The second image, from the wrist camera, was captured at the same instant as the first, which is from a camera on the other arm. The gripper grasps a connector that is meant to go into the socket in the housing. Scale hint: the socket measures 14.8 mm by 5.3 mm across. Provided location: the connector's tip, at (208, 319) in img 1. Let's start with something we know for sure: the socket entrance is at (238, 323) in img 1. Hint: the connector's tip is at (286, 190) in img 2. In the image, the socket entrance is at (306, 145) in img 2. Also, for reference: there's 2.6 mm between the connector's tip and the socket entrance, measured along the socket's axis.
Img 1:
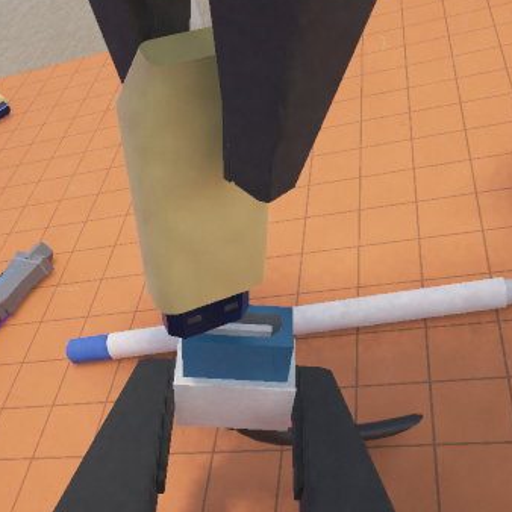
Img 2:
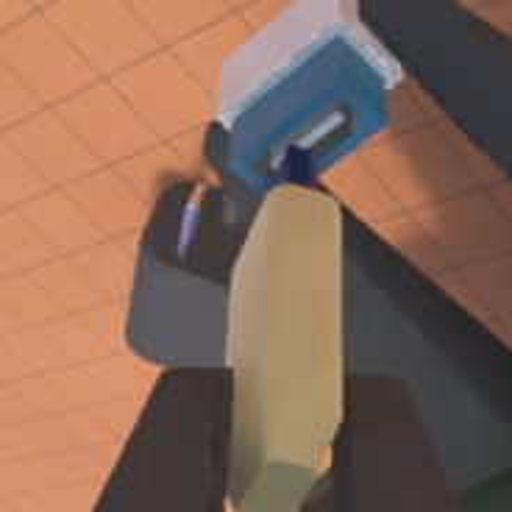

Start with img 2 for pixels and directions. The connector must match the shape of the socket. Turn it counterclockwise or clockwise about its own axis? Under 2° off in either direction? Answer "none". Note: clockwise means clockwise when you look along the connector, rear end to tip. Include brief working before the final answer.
Across its tip, its midline runs from (269, 185) to (303, 195)
Matched to the socket, that would run from (273, 179) to (298, 200)
So it's rolled about 27° counterclockwise
Answer: Clockwise
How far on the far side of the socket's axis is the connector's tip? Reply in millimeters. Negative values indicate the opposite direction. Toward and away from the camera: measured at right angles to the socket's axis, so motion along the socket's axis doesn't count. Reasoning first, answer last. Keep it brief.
Img 2: tip at (286, 190), socket at (306, 145)
Img 1: tip at (208, 319), socket at (238, 323)
Let g be the gap along the axis, d the offset away from img 2's camera, and s the offset to the right in img 2
s ≈ -2.3 mm
In img 2 it looks 5.4 mm out along the axis: 0.57 g + 0.82 d + 0.01 s = 5.4
In img 1 it looks 0.3 mm out along the axis: 0.65 g - 0.56 d - 0.51 s = 0.3
Solving: g = 2.7 mm, d = 4.7 mm
Answer: 4.7
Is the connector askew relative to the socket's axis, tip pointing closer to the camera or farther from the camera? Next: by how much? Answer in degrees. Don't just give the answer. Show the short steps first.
Tip at (286, 190)
30 mm back along its center line: (279, 375)
If it were straight, that would be at (280, 364)
The difference has a component of 11.3 px farther from the camera
At about 6.68 px/mm, that's 11.3 / 6.68 = 1.7 mm
Its rear end leans asin(1.7 / 30) = 3° that way, so its tip points closer to the camera
Answer: 3° closer
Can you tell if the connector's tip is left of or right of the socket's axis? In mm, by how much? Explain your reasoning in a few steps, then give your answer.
Tip at (286, 190), socket at (306, 145)
Gap along the axis ≈ 2.6 mm
Pushed straight in, it lands at (286, 177)
Its miss has a component of 18.5 px left
Scale that way ≈ 8.16 px/mm
Offset = 18.5 / 8.16 = 2.3 mm
Answer: 2.3 mm left
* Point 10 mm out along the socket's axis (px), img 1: (241, 281)
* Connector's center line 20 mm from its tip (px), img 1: (203, 227)
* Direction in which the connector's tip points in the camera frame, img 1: [-0.01, 0.59, 0.81]
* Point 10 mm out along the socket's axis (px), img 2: (305, 195)
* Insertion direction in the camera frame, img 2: [0.04, -0.71, 0.70]
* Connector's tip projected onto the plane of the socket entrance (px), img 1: (208, 330)
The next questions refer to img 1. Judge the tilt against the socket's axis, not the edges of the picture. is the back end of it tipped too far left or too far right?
left
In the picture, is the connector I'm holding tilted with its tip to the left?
No
